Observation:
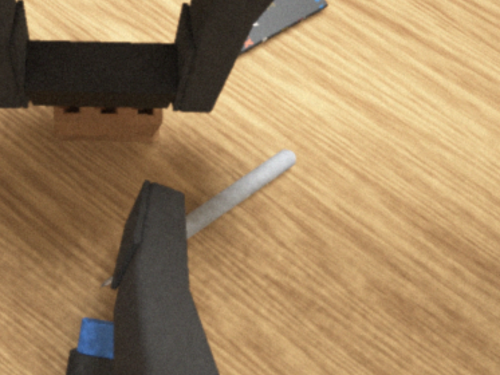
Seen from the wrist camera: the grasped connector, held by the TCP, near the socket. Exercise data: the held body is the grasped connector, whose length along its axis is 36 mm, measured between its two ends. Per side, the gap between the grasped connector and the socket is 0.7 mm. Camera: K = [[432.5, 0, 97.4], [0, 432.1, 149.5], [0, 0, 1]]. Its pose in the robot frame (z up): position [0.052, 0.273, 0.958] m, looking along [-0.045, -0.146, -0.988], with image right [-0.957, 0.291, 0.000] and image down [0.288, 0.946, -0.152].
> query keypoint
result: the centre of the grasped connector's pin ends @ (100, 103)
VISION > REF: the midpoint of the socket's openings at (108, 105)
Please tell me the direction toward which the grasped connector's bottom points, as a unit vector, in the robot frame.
[0.00, -0.01, -1.00]
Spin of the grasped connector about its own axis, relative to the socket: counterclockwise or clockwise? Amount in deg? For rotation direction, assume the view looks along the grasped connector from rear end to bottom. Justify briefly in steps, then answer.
Across its bottom, its midline runs from (57, 102) to (142, 104)
Matched to the socket, that would run from (57, 102) to (142, 104)
So it's rolled about 0°
Final answer: 0°
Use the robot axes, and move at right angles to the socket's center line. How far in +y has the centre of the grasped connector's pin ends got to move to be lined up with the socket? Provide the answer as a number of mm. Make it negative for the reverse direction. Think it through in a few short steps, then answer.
Move right ≈ 2.6 mm, along [-0.96, 0.29, 0.00]
Move down in the image ≈ 0.7 mm, along [0.29, 0.96, 0.00]
y: 2.6 × 0.29 + 0.7 × 0.96 = 1.4 mm
Final answer: +1.4
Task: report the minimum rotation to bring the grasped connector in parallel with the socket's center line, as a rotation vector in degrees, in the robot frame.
[0, 0, 0]
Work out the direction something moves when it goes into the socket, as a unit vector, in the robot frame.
[0.00, 0.00, -1.00]
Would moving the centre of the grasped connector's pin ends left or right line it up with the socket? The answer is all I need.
Right
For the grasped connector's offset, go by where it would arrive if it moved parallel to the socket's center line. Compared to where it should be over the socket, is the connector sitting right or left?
left
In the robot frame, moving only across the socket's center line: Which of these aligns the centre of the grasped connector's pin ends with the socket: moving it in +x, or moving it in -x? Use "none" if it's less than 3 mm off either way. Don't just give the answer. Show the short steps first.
Move right ≈ 2.6 mm, along [-0.96, 0.29, 0.00]
Move down in the image ≈ 0.7 mm, along [0.29, 0.96, 0.00]
x: 2.6 × -0.96 + 0.7 × 0.29 = -2.3 mm
Final answer: none
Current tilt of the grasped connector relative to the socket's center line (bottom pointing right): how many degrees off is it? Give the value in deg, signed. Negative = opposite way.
0
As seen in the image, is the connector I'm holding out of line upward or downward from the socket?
upward
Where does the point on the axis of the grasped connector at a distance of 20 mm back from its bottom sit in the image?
(100, 85)
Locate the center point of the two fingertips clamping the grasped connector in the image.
(100, 88)
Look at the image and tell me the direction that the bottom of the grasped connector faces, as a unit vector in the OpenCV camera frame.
[0.00, 0.15, 0.99]
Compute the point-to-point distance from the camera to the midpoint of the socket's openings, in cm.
14.2 cm
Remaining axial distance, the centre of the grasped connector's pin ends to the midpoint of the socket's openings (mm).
Unclear when looking along the axis: probably 0 to 5 mm. A look from the side would settle it.
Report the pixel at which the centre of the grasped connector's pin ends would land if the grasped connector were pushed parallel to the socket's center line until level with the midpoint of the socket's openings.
(100, 103)
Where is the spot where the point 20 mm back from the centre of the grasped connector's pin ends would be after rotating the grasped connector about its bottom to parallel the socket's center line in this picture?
(100, 85)
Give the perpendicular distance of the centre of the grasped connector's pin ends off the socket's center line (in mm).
2.7
